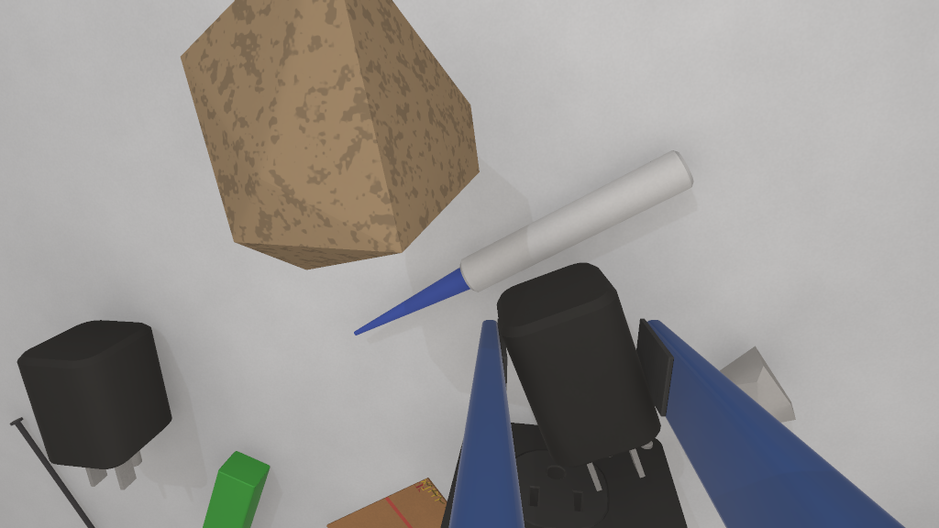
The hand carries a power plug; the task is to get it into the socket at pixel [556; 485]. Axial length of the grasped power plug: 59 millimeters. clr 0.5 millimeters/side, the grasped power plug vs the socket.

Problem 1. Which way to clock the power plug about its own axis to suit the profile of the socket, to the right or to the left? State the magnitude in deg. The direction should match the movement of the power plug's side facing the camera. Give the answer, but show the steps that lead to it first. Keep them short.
Across its leading end, its midline runs from [591, 472] to [636, 458]
Matched to the socket, that would run from [590, 470] to [637, 460]
So it's rolled about 9° to the right
Final answer: 9 degrees left
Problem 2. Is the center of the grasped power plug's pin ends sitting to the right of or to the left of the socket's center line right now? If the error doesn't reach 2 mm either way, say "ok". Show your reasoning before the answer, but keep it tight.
Leading end at [613, 465], socket at [556, 485]
Gap along the axis ≈ 6.3 mm
Pushed straight in, it lands at [612, 482]
Its miss has a component of 55.7 px to the right
Scale that way ≈ 3.44 px/mm
Offset = 55.7 / 3.44 = 16.2 mm
Final answer: right
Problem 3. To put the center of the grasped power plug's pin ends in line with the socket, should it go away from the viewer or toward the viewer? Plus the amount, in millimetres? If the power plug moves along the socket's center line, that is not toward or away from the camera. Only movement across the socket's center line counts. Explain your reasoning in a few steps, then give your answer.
Leading end at [613, 465], socket at [556, 485]
Gap along the axis ≈ 6.3 mm
Pushed straight in, it lands at [612, 482]
Its miss has a component of 13.2 px away from the viewer
Scale that way ≈ 2.32 px/mm
Offset = 13.2 / 2.32 = 5.7 mm
Final answer: 5.7 mm toward
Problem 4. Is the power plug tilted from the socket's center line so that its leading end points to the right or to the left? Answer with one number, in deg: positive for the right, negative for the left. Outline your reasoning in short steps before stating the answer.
Leading end at [613, 465]
50 mm back along its center line: [560, 321]
If it were straight, that would be at [630, 312]
The difference has a component of 68.9 px to the left
At about 3.8 px/mm, that's 68.9 / 3.8 = 18.1 mm
Its back end leans asin(18.1 / 50) = 21° that way, so its leading end points to the right
Final answer: 21
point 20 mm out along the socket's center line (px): [559, 429]
